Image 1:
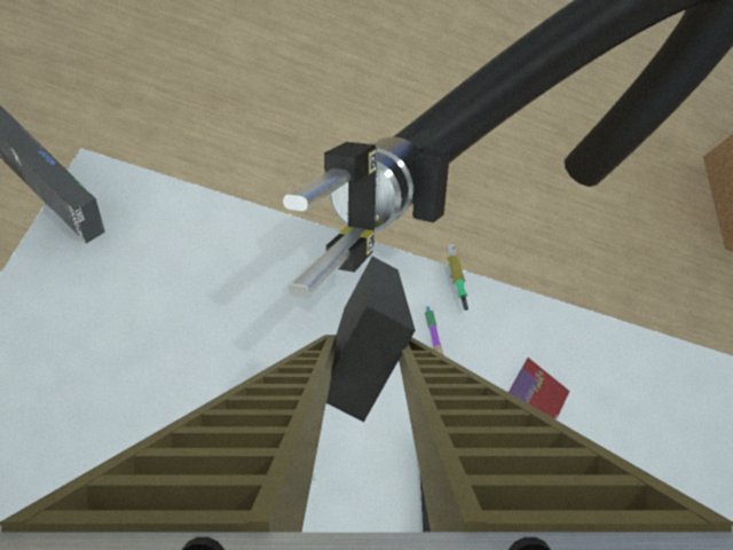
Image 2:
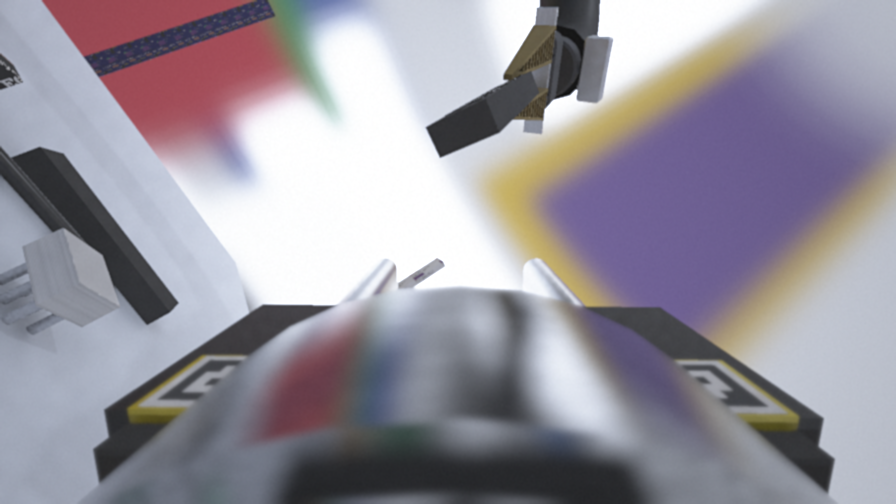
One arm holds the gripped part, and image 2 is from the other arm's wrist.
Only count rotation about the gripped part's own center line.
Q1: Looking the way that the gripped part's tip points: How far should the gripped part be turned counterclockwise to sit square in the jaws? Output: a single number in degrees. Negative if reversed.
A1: 28

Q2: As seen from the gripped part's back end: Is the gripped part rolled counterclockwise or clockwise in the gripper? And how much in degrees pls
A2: clockwise, 28°

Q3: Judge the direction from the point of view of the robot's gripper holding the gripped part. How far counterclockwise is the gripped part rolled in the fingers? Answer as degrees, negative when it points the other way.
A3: -28
